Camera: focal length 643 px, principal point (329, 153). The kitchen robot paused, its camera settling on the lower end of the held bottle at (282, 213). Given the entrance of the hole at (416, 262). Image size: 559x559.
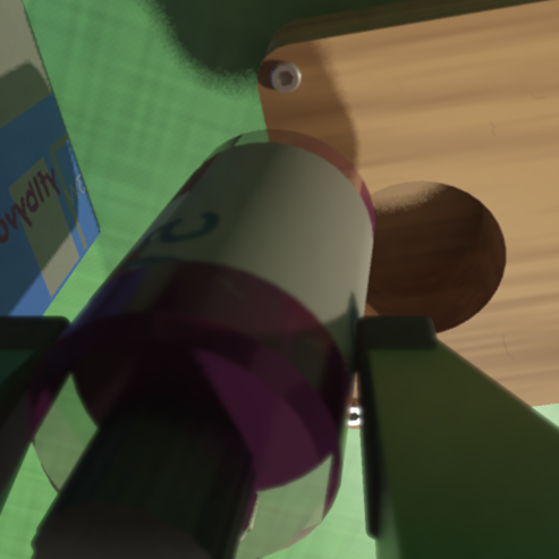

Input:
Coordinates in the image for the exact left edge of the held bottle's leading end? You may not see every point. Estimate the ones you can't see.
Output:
(203, 214)
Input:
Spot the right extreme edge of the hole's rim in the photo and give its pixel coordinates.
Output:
(506, 256)
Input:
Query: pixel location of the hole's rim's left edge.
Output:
(328, 268)
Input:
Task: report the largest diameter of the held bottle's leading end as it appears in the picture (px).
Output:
165 px
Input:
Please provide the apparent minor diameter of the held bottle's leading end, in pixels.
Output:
144 px
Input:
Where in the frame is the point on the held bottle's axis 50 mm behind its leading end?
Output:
(196, 412)
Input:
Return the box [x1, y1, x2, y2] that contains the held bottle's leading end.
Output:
[202, 136, 364, 284]
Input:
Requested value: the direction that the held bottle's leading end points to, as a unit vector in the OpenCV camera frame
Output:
[0.13, -0.37, 0.92]
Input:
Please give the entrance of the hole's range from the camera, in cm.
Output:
13.3 cm
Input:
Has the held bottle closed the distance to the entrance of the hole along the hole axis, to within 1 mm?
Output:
No
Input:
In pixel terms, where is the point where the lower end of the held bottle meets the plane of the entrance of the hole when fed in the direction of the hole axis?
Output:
(284, 199)
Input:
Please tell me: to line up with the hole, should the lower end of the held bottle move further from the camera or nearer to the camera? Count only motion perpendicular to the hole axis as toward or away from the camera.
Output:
Further
